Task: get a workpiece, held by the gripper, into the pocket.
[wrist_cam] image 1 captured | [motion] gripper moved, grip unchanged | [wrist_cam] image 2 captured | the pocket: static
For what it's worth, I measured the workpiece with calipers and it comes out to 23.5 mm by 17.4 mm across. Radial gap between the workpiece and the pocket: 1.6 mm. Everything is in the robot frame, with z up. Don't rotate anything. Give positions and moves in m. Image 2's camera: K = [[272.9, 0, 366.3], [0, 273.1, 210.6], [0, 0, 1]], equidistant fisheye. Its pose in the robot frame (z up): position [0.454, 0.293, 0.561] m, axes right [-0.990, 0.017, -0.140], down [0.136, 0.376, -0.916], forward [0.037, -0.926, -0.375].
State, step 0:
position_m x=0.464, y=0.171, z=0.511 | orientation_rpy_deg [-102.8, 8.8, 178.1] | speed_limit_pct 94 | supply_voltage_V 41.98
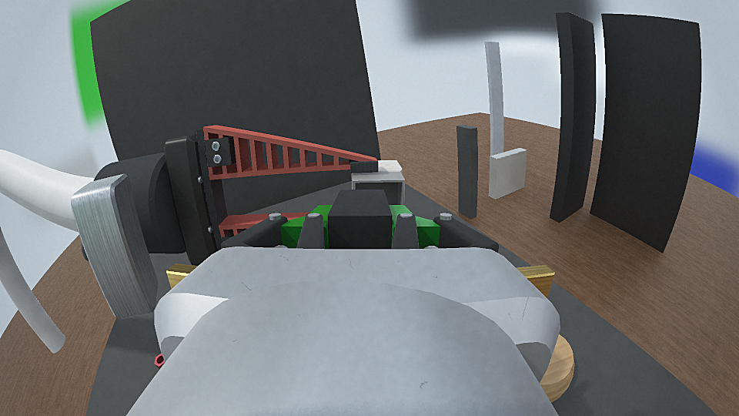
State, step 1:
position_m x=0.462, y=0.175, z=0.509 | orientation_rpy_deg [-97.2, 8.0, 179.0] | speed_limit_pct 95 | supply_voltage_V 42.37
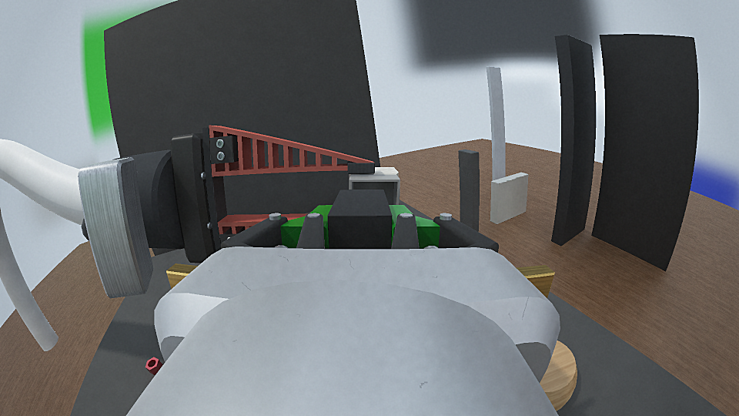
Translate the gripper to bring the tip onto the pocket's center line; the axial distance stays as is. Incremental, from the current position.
x=-0.007, y=0.000, z=0.000

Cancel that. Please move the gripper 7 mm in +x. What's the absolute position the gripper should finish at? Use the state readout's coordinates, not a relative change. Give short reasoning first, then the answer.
Now at x=0.462, y=0.175, z=0.509
Move by x=0.007, y=0.000, z=0.000
x: 0.462 + 0.007 = 0.469
y: 0.175 + 0.000 = 0.175
z: 0.509 + 0.000 = 0.509
Answer: x=0.469, y=0.175, z=0.509

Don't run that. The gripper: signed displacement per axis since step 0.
x=-0.002, y=0.004, z=-0.002
